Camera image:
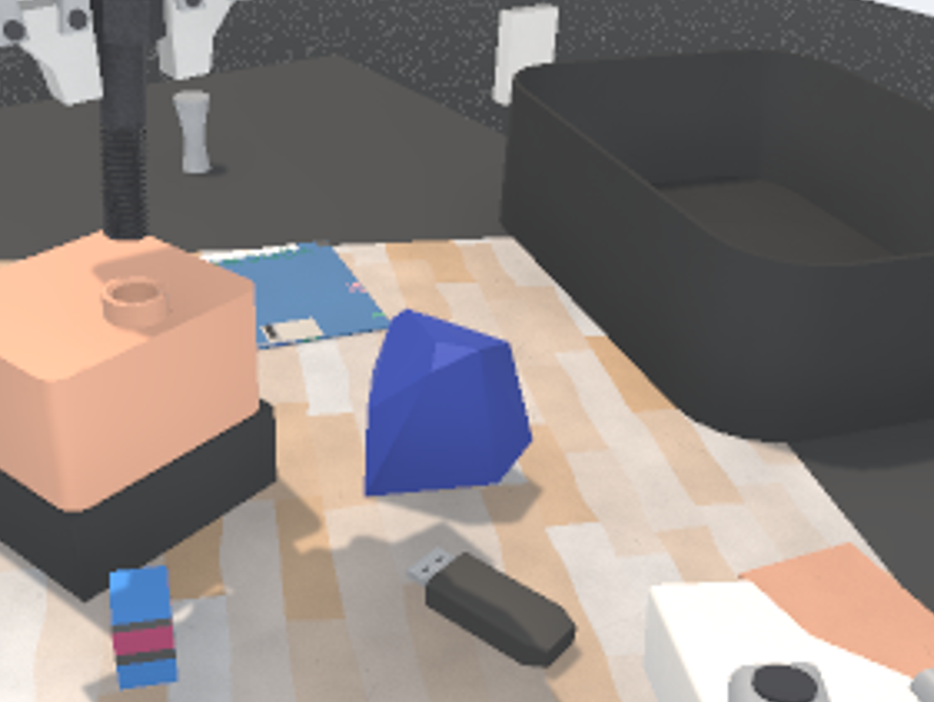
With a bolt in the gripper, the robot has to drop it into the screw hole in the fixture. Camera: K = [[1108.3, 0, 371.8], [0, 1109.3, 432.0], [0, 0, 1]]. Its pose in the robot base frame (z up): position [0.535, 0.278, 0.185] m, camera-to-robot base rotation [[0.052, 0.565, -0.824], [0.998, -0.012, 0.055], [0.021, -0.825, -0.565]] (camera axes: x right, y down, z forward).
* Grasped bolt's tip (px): [125, 234]
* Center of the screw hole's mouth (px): [134, 288]
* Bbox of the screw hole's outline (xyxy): [110, 278, 157, 299]
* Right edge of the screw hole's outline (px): [157, 286]
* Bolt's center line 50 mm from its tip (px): [121, 39]
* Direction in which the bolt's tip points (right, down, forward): [-0.09, 0.86, 0.50]
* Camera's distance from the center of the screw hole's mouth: 31.5 cm
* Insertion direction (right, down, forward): [-0.02, 0.83, 0.56]
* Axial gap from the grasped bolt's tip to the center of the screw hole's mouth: 16.5 mm
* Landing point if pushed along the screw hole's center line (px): [131, 289]
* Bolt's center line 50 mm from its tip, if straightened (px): [104, 42]
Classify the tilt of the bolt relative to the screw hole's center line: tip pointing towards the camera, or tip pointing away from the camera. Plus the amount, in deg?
Towards, 3 degrees
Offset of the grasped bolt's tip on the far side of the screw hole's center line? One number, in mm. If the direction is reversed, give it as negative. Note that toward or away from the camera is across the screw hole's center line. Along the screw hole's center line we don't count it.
-0.5
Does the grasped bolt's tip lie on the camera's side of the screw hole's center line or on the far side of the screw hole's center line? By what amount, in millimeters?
Camera's side, 0.5 mm
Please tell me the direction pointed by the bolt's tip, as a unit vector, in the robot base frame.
[0.07, -0.07, -1.00]
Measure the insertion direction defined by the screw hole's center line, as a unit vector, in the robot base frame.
[0.00, 0.00, -1.00]
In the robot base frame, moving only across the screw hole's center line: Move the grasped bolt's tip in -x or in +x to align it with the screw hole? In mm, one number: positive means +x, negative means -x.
-0.6
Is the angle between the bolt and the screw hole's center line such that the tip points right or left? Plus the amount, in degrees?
Left, 5 degrees
